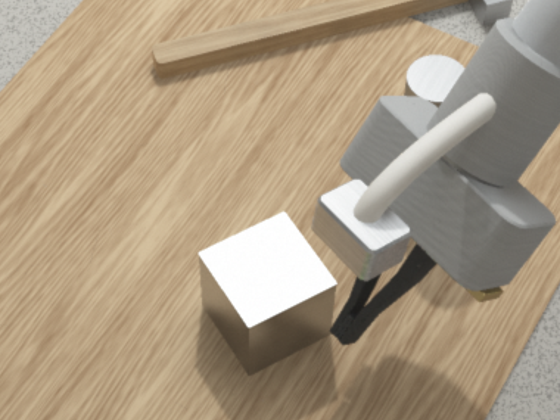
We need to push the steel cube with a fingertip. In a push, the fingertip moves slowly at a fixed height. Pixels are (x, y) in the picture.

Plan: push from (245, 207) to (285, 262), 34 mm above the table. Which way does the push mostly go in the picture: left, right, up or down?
down

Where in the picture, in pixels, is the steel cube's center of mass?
(266, 294)

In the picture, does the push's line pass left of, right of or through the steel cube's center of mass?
Right of it

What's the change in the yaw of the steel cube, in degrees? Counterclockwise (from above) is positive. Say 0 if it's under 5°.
-21
